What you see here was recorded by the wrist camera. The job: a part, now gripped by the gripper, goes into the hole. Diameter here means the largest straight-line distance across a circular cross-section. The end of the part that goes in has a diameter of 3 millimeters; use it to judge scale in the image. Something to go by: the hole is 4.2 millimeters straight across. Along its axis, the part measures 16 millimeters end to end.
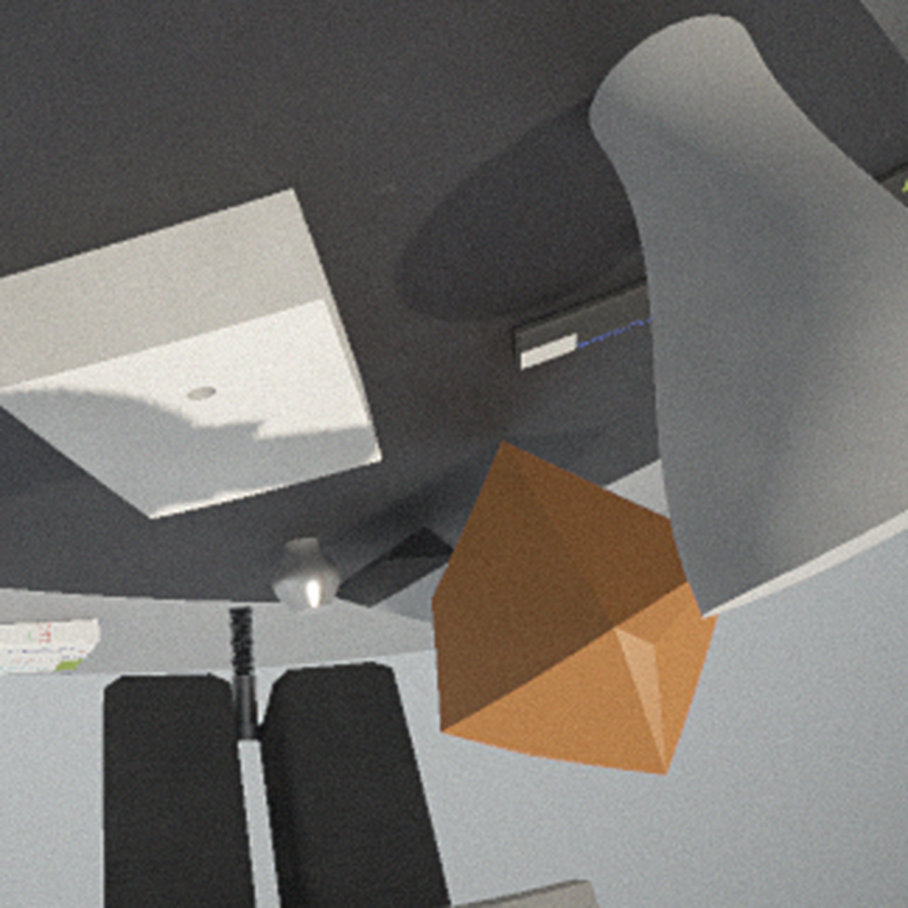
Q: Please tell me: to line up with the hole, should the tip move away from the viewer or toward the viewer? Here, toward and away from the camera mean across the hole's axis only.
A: Away

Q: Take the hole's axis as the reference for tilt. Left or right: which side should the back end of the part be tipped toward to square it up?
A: Right

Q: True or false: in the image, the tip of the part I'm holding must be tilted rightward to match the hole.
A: False

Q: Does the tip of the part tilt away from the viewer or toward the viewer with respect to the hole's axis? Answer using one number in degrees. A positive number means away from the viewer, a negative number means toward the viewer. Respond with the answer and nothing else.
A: -4
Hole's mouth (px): (201, 393)
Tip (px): (240, 607)
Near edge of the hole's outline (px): (200, 387)
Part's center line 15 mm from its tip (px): (245, 731)
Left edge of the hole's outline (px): (185, 396)
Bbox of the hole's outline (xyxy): [185, 386, 216, 400]
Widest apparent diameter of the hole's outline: 31 px
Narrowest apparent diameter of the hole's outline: 12 px
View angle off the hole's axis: 66 degrees
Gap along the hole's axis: 29.8 mm
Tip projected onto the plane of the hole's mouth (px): (202, 384)
